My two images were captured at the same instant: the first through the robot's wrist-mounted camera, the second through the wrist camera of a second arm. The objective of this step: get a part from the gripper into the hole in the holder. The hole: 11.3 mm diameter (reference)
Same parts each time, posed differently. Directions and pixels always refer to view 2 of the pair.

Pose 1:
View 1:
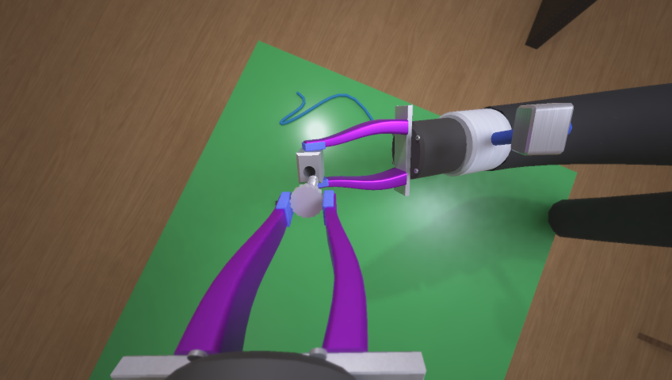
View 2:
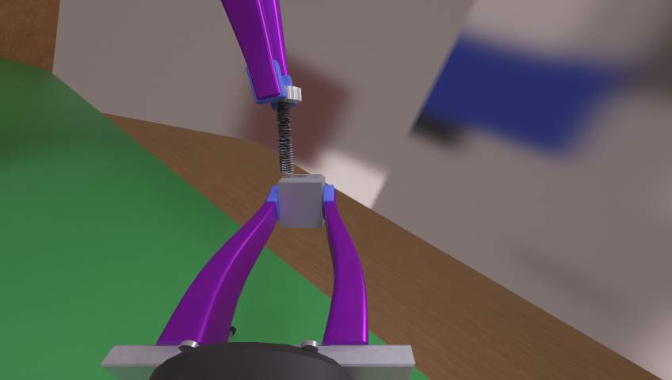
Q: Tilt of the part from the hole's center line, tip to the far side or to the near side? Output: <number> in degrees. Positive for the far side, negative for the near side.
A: 1.7
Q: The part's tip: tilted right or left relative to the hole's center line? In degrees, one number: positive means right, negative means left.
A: 0.5
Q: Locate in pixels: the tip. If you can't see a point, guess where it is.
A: (286, 173)
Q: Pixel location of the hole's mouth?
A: (298, 176)

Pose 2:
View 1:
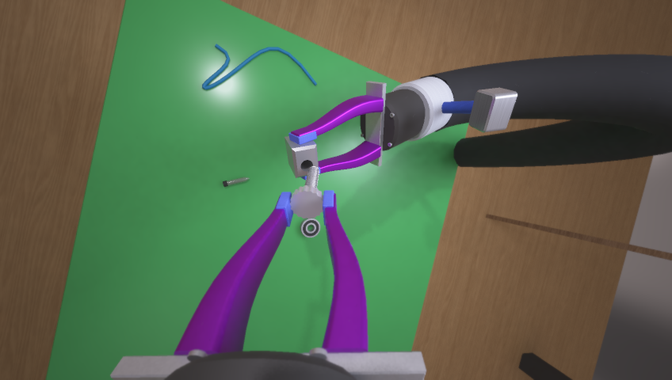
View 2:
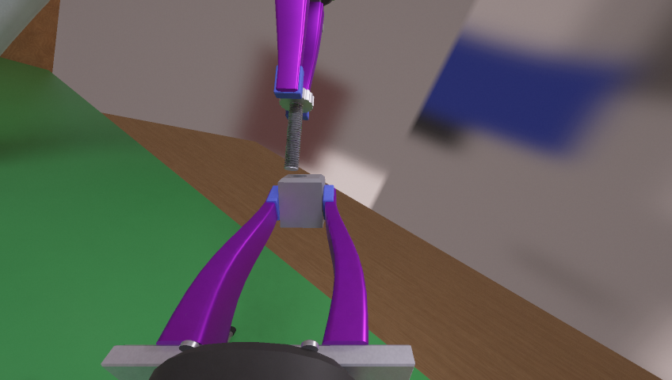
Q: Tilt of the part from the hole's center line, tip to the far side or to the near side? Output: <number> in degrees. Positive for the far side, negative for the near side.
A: -20.9
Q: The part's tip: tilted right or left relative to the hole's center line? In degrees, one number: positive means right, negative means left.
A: -6.5
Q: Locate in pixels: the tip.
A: (291, 169)
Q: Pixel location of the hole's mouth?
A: (298, 176)

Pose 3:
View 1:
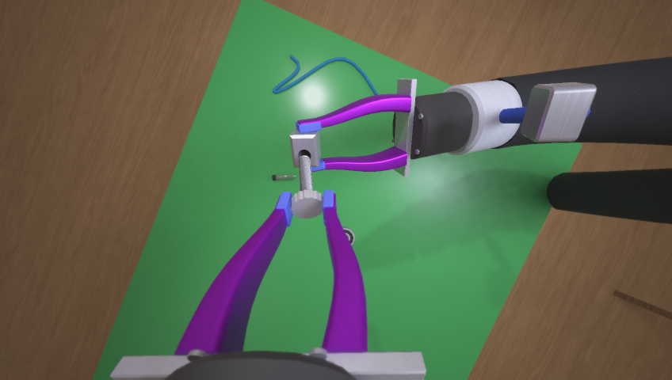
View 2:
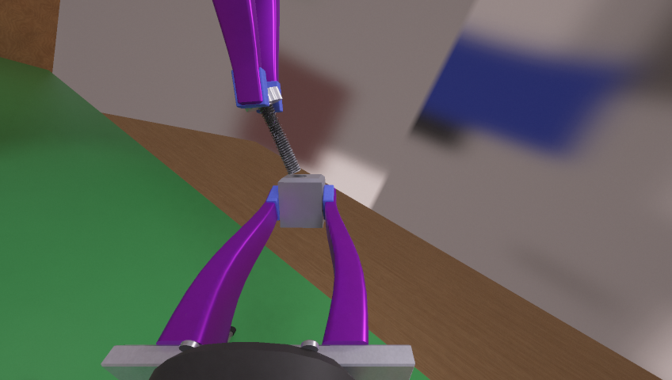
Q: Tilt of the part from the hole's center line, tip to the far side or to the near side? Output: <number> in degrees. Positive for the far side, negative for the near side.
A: 3.8
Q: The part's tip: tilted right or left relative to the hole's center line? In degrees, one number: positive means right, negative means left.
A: 21.3
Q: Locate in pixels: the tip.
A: (294, 171)
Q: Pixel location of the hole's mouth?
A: (298, 176)

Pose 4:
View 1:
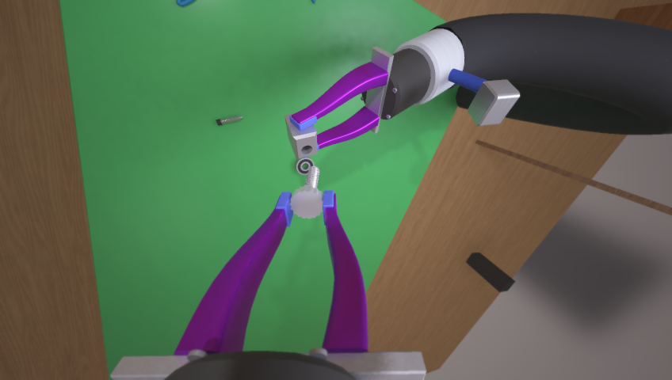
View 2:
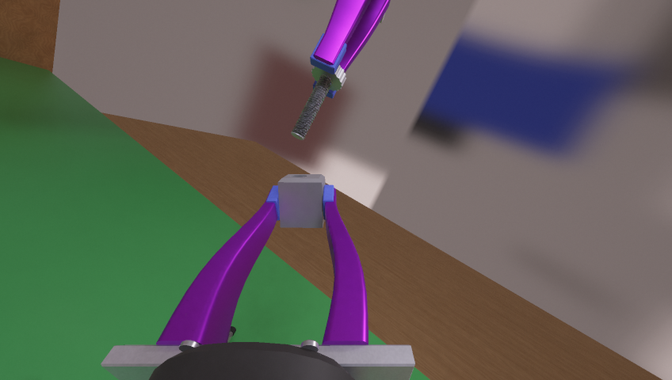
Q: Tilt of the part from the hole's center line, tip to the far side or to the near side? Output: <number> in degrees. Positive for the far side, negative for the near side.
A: -16.4
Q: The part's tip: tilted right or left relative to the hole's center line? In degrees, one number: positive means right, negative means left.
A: -28.1
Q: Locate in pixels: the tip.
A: (297, 136)
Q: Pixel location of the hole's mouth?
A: (298, 176)

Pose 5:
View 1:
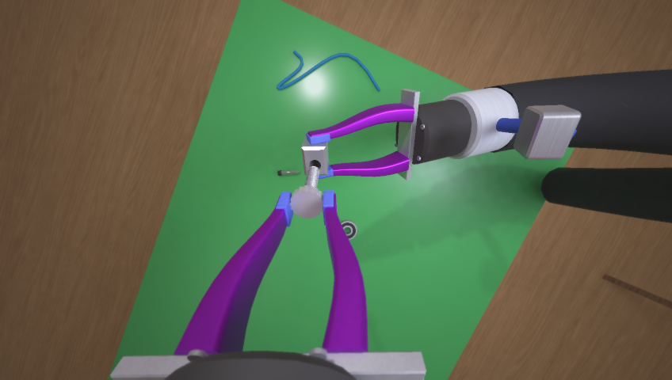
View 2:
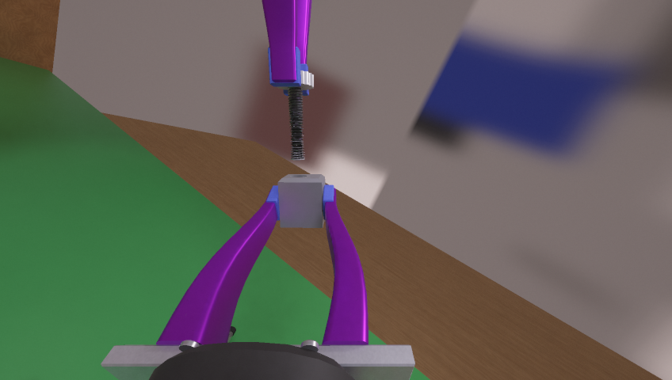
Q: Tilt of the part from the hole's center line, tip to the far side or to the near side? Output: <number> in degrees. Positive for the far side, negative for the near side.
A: 0.0
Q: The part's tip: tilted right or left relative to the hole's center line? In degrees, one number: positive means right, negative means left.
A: 0.0
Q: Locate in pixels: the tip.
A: (297, 159)
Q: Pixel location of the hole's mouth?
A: (298, 176)

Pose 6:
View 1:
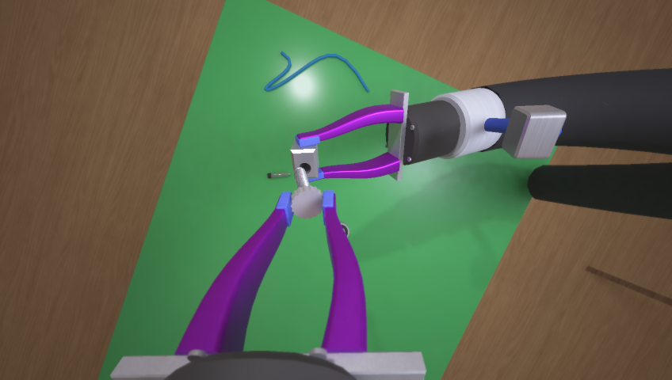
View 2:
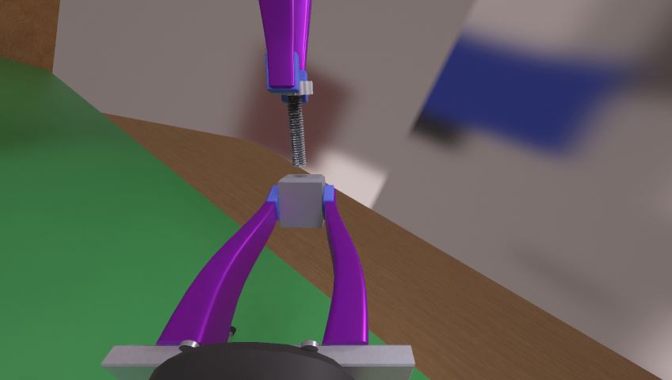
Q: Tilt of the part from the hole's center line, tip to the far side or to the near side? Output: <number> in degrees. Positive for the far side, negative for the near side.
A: 11.6
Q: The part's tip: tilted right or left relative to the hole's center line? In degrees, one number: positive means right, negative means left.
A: 2.3
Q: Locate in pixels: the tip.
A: (299, 165)
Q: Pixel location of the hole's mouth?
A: (298, 176)
